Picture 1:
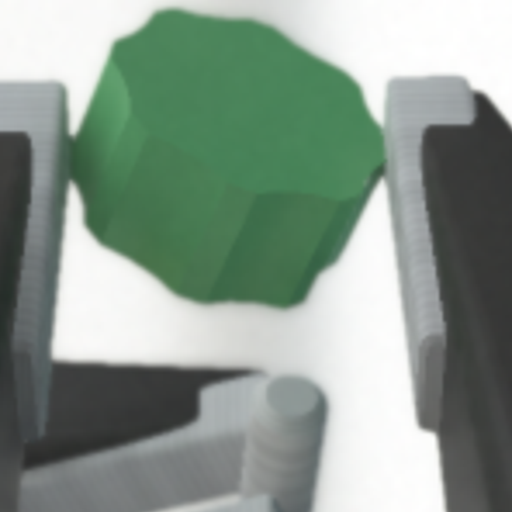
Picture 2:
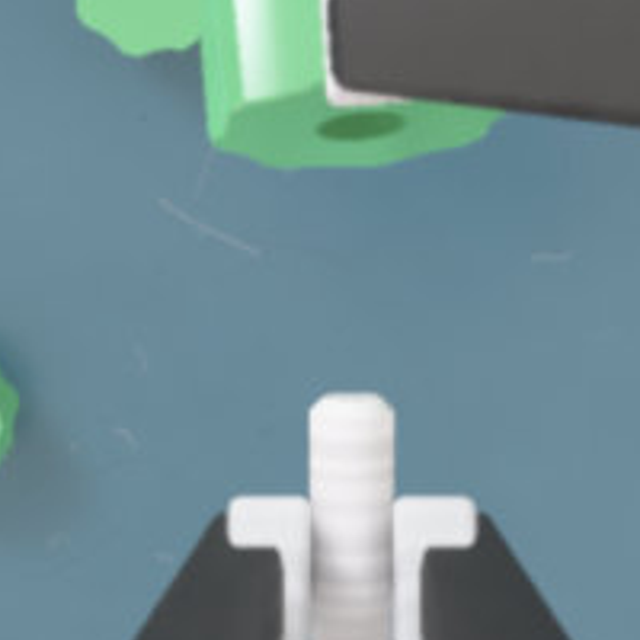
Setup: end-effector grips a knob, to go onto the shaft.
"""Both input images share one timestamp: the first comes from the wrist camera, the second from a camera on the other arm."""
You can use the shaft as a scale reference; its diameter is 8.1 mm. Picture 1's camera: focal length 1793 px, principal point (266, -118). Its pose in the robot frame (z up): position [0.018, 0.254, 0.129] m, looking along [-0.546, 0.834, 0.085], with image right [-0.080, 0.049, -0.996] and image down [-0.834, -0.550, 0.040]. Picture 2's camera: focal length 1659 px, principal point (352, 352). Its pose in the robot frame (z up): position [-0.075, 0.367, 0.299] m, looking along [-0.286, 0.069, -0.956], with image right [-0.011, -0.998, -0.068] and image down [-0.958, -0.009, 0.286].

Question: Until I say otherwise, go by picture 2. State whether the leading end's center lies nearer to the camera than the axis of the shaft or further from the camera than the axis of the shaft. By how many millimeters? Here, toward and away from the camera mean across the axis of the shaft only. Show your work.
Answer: Picture 2: leading end at (361, 126), shaft at (352, 397)
Picture 1: leading end at (202, 208), shaft at (291, 395)
Let g be the gap along the axis, d the offset away from picture 2's camera, and s the offset to the right in picture 2
s ≈ 0.9 mm
In picture 2 it looks 24.2 mm out along the axis: 0.99 g + 0.15 d = 24.2
In picture 1 it looks -10.6 mm across the axis (right is positive): 0.99 d + 0.14 s = -10.6
Solving: g = 26.1 mm, d = -10.8 mm
Answer: nearer, 10.8 mm
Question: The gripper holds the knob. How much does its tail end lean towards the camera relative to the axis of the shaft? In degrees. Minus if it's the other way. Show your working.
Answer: If it were straight, the knob would be seen about 91° from end-on
It's seen about 107° from end-on
Its tail end leans 107 - 91 = 16° further from the camera, so its leading end points nearer to the camera
Answer: -16
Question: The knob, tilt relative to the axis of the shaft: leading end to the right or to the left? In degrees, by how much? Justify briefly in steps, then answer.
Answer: Leading end at (361, 126)
10 mm back along its center line: (350, 20)
If it were straight, that would be at (361, 12)
The difference has a component of 11.0 px to the left
At about 11.14 px/mm, that's 11.0 / 11.14 = 1.0 mm
Its tail end leans asin(1.0 / 10) = 6° that way, so its leading end points to the right
Answer: right, 6 degrees
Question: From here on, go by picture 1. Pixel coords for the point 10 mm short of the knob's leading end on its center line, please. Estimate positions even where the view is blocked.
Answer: (240, 125)
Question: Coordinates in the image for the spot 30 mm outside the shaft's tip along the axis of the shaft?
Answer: (322, 177)
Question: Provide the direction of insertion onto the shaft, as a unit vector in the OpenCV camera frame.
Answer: [-0.09, 0.83, 0.55]
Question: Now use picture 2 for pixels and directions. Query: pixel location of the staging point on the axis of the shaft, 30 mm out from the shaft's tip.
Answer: (352, 87)
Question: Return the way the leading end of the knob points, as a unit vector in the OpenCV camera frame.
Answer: [0.10, 0.98, -0.16]
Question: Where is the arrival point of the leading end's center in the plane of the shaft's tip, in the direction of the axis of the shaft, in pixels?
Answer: (361, 414)
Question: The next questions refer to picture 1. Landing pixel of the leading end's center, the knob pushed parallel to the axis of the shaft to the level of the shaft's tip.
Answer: (185, 397)
